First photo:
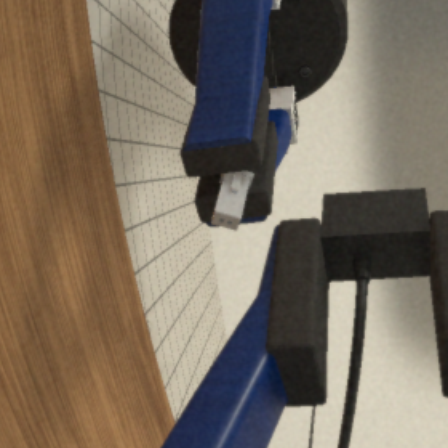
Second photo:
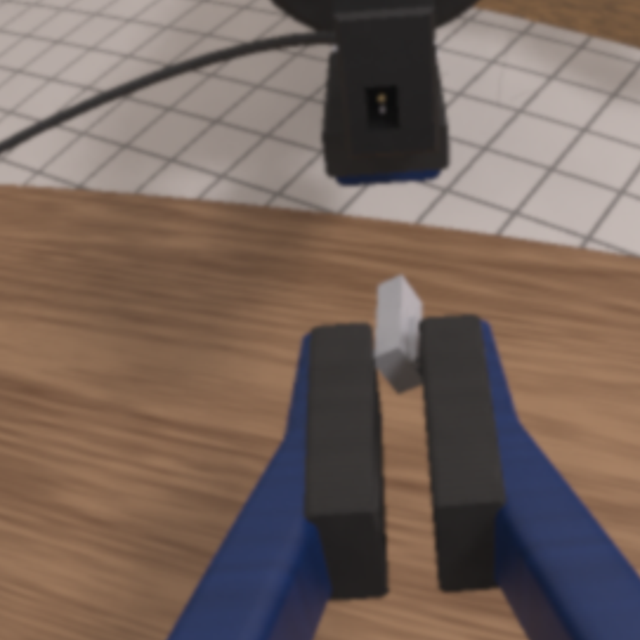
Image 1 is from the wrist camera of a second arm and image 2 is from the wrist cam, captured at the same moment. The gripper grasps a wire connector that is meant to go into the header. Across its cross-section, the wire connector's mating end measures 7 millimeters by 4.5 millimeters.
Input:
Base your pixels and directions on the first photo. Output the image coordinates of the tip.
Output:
[225, 221]
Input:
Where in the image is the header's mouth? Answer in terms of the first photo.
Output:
[362, 216]
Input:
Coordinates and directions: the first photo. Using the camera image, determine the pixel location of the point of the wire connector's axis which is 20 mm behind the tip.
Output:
[237, 176]
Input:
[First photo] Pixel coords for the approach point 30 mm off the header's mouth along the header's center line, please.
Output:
[361, 146]
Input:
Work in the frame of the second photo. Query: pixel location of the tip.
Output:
[400, 293]
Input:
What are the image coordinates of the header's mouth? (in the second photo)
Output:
[382, 108]
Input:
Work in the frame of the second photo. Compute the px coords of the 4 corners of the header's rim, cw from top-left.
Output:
[364, 87], [397, 85], [400, 128], [367, 131]
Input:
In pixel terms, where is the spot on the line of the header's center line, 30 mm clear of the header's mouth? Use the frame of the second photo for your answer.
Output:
[385, 211]
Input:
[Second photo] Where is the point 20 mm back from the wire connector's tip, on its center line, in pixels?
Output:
[398, 371]
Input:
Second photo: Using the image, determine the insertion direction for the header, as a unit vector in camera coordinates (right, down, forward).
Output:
[-0.08, -0.73, 0.68]
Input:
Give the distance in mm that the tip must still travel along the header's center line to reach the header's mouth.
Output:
1 mm
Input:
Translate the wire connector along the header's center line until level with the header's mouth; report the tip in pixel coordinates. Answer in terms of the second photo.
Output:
[400, 289]
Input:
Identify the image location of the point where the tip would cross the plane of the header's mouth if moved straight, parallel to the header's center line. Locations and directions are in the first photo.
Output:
[225, 224]
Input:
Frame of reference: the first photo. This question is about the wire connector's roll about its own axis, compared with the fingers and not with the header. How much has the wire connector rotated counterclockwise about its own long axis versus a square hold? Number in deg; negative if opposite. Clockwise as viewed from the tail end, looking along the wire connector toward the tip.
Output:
26
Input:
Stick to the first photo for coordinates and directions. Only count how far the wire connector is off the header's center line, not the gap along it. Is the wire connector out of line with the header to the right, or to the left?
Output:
left
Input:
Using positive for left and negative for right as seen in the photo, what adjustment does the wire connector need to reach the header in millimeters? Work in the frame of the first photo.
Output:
-34 mm
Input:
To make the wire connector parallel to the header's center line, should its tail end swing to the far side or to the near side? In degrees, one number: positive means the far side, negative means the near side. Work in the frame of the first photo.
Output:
-3
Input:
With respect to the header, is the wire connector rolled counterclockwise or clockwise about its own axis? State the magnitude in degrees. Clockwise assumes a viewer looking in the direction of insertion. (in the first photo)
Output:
Counterclockwise, 26 degrees
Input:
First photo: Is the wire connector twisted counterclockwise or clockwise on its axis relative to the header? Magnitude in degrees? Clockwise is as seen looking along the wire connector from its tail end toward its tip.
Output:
Counterclockwise, 26 degrees
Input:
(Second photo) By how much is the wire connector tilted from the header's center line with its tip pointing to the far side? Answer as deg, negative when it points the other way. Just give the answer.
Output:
0
